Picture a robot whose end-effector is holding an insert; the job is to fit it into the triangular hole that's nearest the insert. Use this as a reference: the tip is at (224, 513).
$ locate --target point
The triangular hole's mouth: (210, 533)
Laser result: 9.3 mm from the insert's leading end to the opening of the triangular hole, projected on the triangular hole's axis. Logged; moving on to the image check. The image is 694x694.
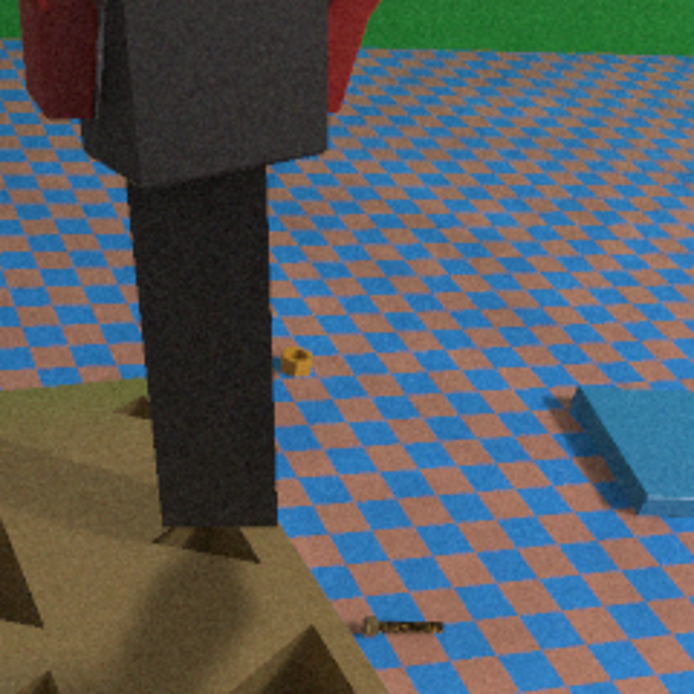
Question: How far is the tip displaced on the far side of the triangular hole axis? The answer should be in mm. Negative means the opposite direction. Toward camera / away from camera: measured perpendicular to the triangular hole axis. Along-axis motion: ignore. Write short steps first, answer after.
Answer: Tip at (224, 513), triangular hole at (210, 533)
Gap along the axis ≈ 9.3 mm
Pushed straight in, it lands at (218, 542)
Its miss has a component of 7.1 px closer to the camera
Scale that way ≈ 2.35 px/mm
Offset = 7.1 / 2.35 = 3.0 mm
=> -3.0
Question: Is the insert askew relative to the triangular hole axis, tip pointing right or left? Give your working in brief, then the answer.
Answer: Tip at (224, 513)
50 mm back along its center line: (211, 317)
If it were straight, that would be at (258, 332)
The difference has a component of 50.0 px left
At about 4.43 px/mm, that's 50.0 / 4.43 = 11.3 mm
Its rear end leans asin(11.3 / 50) = 13° that way, so its tip points right
=> right
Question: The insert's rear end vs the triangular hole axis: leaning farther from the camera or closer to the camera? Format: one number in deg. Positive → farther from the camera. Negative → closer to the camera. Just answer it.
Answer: +7
